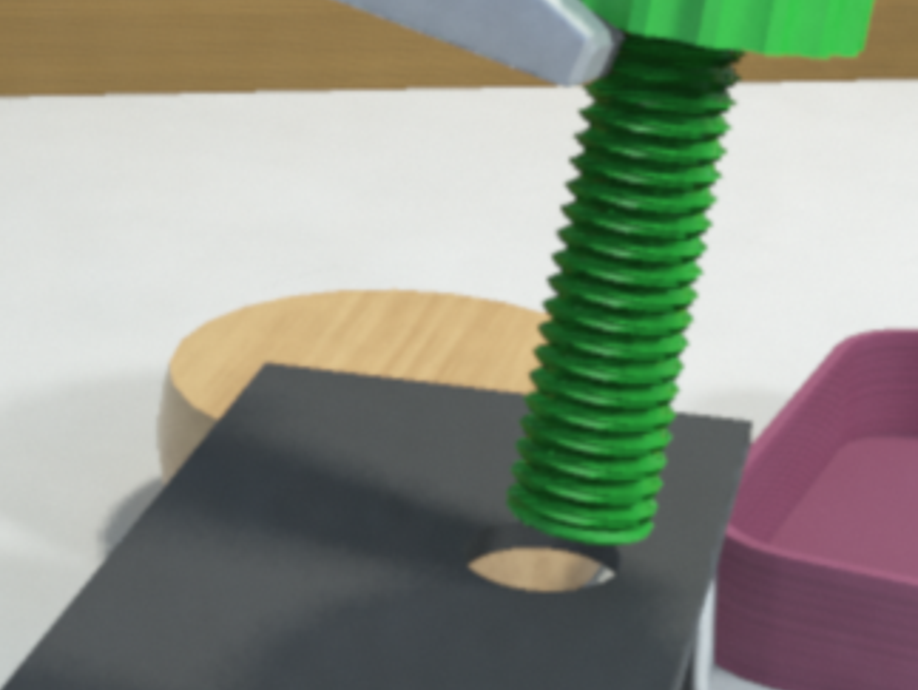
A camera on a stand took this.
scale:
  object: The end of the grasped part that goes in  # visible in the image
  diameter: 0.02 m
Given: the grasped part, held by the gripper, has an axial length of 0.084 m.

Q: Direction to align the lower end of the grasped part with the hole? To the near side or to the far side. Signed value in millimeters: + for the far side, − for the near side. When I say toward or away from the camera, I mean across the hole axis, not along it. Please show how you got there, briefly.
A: Tip at (577, 518), hole at (542, 554)
Gap along the axis ≈ 8.9 mm
Pushed straight in, it lands at (574, 581)
Its miss has a component of 24.4 px to the near side
Scale that way ≈ 3.3 px/mm
Offset = 24.4 / 3.3 = 7.4 mm
Answer: +7.4

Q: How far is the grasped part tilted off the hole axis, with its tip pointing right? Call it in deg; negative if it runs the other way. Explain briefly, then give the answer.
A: Tip at (577, 518)
50 mm back along its center line: (649, 147)
If it were straight, that would be at (599, 150)
The difference has a component of 50.6 px right
At about 7.92 px/mm, that's 50.6 / 7.92 = 6.4 mm
Its tail end leans asin(6.4 / 50) = 7° that way, so its tip points left
Answer: -7

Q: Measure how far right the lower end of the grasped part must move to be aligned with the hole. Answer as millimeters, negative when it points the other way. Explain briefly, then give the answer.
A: Tip at (577, 518), hole at (542, 554)
Gap along the axis ≈ 8.9 mm
Pushed straight in, it lands at (574, 581)
Its miss has a component of 33.7 px right
Scale that way ≈ 7.57 px/mm
Offset = 33.7 / 7.57 = 4.5 mm
Answer: -4.5

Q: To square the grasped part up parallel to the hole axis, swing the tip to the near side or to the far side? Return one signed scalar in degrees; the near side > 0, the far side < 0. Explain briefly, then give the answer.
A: If it were straight, the grasped part would be seen about 66° from end-on
It's seen about 72° from end-on
Its tail end leans 72 - 66 = 6° to the far side, so its tip points to the near side
Answer: -6
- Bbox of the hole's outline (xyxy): [463, 521, 621, 590]
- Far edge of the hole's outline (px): (544, 521)
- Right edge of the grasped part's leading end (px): (646, 531)
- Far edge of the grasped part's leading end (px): (577, 496)
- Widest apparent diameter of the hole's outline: 159 px
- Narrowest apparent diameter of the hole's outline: 68 px
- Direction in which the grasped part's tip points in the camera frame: [-0.18, 0.97, 0.15]
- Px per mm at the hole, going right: 7.5
